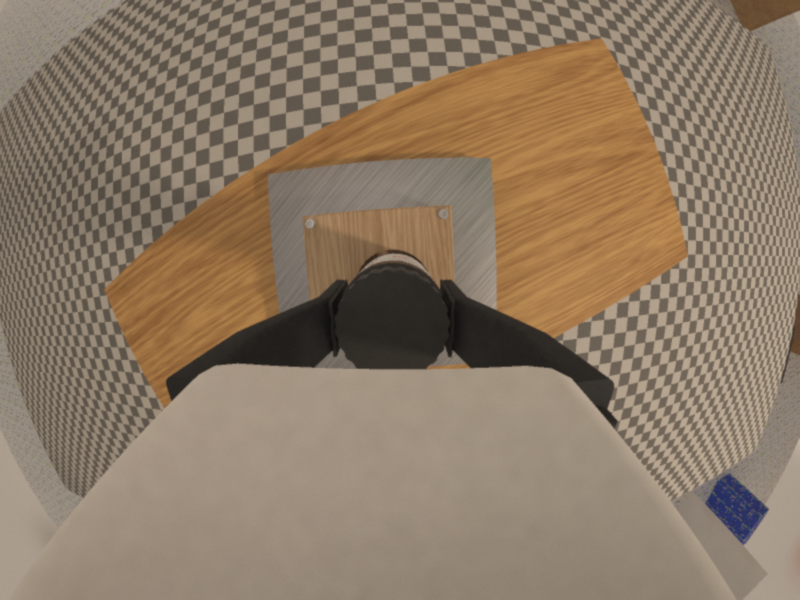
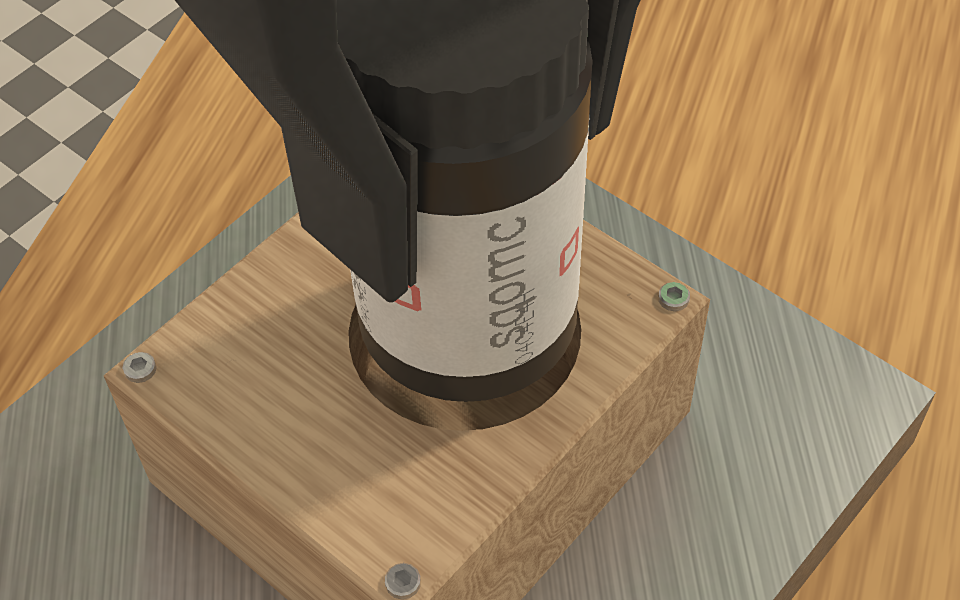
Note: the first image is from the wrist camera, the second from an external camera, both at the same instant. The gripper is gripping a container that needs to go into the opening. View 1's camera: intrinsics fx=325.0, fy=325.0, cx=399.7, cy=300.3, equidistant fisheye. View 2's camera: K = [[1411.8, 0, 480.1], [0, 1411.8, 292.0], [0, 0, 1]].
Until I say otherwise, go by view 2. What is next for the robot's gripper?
It's lined up and straight, so slide it straight in.

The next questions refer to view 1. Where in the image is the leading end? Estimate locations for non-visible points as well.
(394, 288)

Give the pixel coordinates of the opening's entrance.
(392, 287)

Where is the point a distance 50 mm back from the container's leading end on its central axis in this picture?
(393, 306)

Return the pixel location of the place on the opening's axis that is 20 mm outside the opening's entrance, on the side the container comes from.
(392, 293)

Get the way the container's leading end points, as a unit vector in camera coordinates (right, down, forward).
[0.00, -0.20, 0.98]

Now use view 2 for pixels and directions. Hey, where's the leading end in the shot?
(468, 314)

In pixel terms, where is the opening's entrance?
(464, 330)

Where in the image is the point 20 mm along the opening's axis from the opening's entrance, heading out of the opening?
(461, 271)

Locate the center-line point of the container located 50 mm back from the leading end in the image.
(460, 147)

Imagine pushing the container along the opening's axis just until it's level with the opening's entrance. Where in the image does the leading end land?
(468, 326)

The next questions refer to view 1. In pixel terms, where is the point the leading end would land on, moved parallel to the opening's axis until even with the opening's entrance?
(394, 287)

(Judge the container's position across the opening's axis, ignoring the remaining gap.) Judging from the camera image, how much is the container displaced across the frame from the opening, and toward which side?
1.2 mm toward the right

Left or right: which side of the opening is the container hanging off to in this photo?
right
